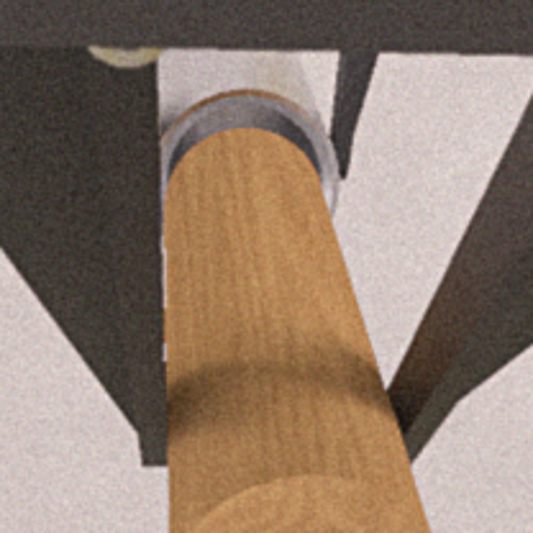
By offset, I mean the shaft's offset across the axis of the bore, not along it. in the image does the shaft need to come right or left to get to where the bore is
right
